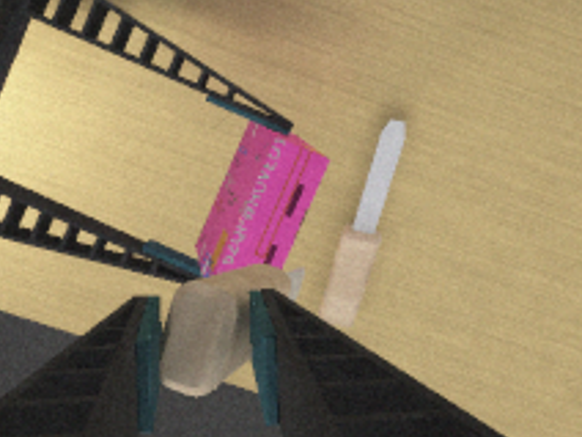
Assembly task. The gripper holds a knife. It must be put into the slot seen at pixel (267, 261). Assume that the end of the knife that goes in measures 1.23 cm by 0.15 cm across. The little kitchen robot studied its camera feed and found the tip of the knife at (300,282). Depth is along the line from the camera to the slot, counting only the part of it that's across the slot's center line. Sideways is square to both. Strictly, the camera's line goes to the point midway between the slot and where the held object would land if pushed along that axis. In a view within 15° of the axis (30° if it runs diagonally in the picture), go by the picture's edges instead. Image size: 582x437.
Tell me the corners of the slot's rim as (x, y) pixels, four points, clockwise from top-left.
(271,243), (278,246), (263,278), (257,276)
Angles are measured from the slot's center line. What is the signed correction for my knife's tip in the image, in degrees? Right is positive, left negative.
-10°
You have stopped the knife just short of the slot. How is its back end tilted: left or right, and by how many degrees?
Left, 10°
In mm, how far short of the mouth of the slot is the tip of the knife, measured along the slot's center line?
Unclear from this far: roughly 0 to 28 mm. A closer look would help.
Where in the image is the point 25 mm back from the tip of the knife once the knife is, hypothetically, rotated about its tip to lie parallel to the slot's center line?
(315,305)
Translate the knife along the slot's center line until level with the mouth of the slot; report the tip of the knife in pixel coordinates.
(295,273)
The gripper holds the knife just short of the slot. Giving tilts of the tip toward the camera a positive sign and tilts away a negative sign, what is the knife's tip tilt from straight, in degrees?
-22°
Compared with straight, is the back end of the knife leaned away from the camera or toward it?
Toward the camera
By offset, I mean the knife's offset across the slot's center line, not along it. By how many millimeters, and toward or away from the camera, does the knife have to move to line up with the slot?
9.6 mm toward the camera.
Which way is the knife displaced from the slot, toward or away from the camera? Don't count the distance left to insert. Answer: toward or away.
away
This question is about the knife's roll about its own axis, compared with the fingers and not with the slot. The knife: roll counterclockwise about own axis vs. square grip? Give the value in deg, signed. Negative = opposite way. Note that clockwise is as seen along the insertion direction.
-20
